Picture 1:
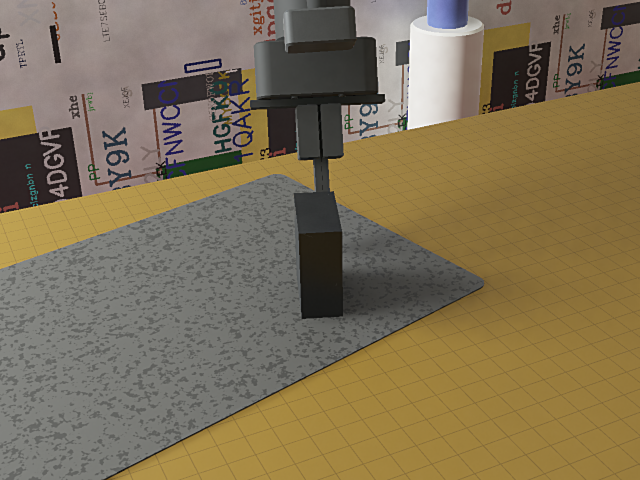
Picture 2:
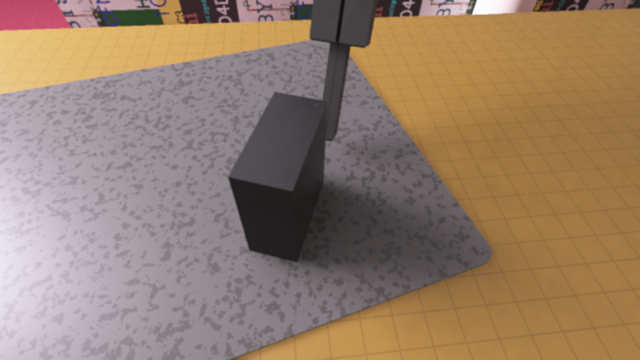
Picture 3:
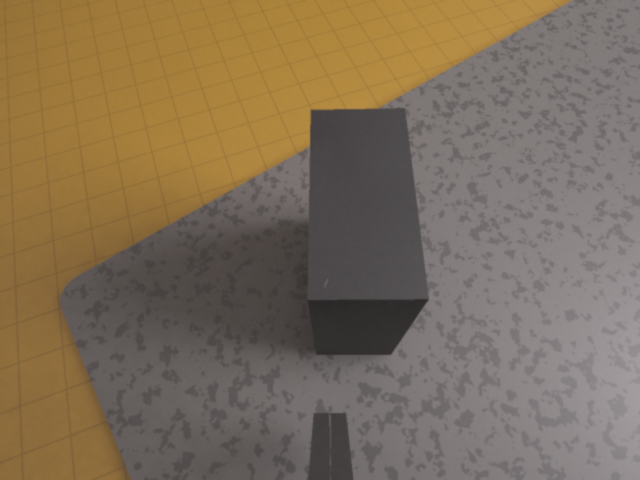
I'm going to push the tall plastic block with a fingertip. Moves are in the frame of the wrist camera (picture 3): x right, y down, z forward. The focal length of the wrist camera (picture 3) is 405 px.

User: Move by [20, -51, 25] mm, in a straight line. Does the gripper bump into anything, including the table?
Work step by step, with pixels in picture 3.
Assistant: Path of the gripper's tip: [330, 437] to [381, 268]
Height above the table: 12 mm to 12 mm
After 22 mm, a finger hits the tall plastic block at [366, 344].
Answer: Yes

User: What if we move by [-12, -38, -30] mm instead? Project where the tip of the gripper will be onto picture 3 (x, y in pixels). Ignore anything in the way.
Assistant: [283, 339]

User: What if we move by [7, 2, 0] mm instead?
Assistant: [352, 442]

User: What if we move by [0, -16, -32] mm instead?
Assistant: [333, 436]

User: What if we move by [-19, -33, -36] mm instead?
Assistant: [248, 366]
